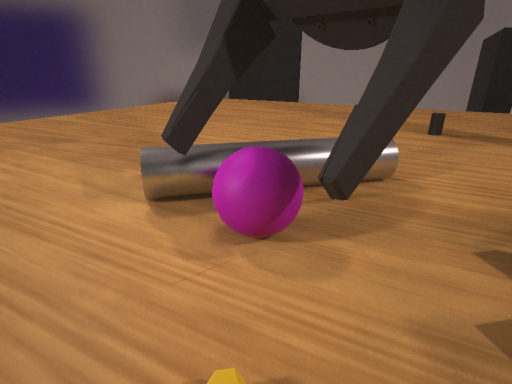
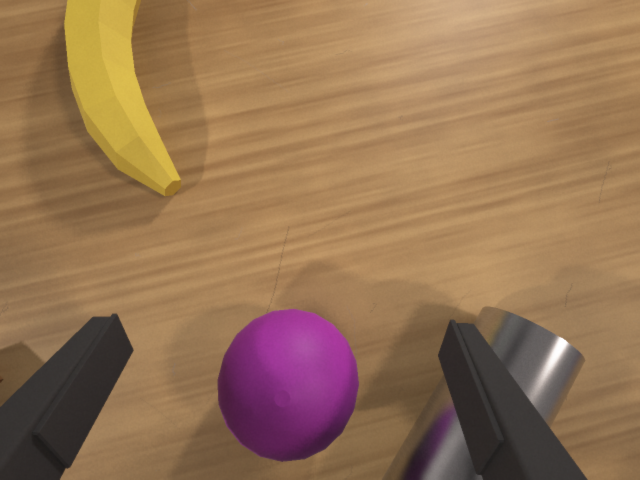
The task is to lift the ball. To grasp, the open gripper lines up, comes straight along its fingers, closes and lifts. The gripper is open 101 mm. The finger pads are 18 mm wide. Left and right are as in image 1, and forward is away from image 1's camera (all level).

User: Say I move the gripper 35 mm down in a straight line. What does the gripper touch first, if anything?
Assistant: The solid steel rod
